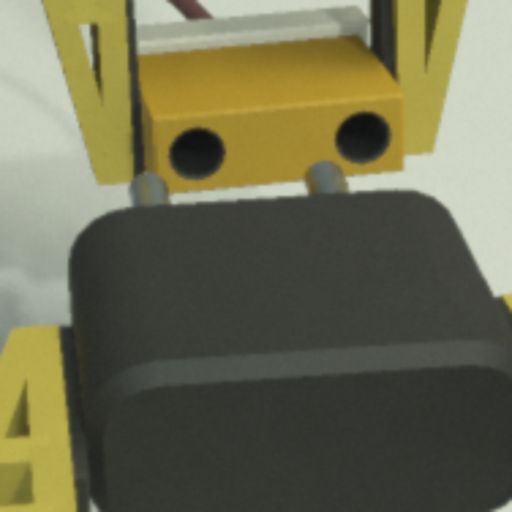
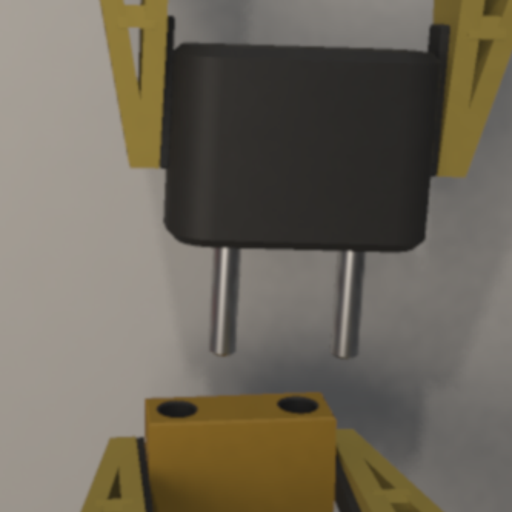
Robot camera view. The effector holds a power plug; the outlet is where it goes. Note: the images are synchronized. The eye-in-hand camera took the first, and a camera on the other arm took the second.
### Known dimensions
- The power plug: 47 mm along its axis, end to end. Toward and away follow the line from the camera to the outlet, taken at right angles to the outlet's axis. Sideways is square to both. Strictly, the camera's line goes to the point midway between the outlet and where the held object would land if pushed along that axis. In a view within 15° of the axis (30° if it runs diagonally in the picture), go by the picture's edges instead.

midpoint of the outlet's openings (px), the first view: (280, 145)

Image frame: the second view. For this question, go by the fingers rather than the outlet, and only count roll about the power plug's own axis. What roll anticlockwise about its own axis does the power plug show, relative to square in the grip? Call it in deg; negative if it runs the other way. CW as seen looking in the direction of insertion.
0
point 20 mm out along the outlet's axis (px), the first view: (324, 225)
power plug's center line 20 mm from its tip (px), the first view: (264, 281)

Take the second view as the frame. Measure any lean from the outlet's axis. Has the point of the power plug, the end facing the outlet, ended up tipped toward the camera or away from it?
Toward the camera

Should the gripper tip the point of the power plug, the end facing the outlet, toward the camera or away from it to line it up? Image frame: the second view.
Away from it
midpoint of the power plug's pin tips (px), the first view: (235, 182)
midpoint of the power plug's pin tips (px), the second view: (282, 354)

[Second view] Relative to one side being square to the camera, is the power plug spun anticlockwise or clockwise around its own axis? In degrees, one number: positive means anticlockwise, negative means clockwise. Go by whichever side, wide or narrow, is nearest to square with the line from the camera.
+12
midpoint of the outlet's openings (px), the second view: (237, 407)
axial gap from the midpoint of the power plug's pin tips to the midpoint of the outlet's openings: 8.7 mm

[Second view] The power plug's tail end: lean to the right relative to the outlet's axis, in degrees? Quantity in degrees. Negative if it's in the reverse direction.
+3
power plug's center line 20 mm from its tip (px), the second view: (291, 227)
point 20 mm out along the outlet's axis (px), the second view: (238, 285)
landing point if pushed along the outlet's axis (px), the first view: (219, 149)

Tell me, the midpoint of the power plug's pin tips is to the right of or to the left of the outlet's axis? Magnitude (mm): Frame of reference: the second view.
6.9 mm right
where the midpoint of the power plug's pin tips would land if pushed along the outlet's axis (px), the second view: (282, 406)
